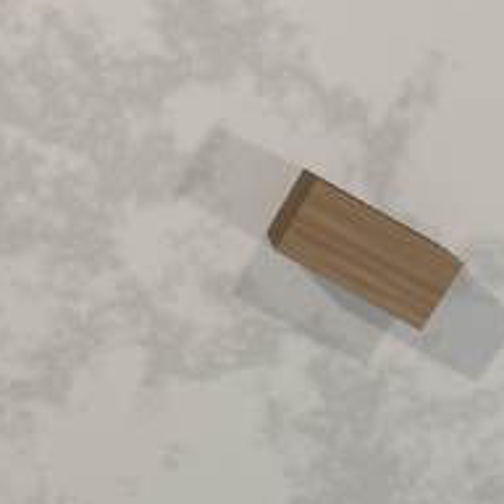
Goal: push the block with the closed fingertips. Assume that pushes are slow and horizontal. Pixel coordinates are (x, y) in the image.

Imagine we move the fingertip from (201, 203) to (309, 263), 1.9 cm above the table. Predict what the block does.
It slides, and turns counterclockwise by about 25° (seen from above).
